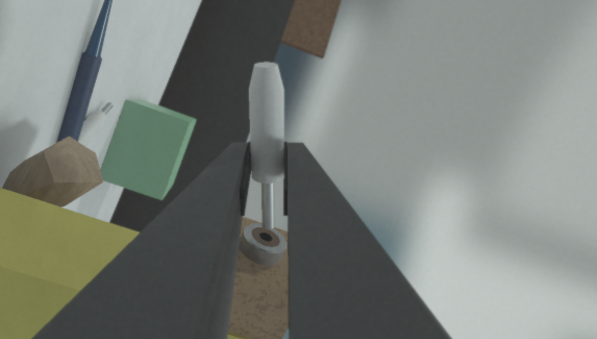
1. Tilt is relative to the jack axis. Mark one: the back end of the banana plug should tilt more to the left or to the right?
right
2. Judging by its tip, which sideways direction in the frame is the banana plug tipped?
Right
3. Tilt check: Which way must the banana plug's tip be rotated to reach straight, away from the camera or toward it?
The tip must be rotated 4.7° toward the camera.
